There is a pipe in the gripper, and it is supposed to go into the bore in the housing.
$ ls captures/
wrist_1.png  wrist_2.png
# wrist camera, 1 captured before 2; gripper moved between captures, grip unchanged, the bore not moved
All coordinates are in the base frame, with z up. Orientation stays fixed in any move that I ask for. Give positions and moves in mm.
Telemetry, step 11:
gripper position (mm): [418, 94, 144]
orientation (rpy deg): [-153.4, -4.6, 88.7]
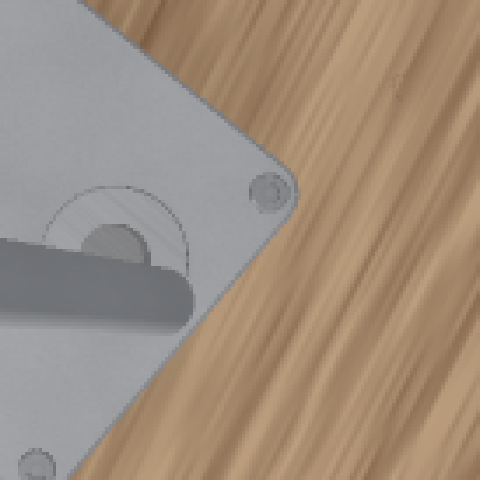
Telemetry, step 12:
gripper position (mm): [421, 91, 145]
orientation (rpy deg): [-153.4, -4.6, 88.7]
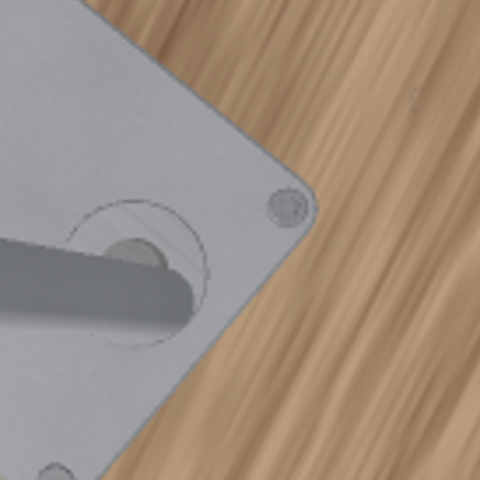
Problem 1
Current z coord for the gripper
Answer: 145
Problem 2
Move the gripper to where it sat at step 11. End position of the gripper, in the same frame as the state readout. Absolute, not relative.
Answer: [418, 94, 144]
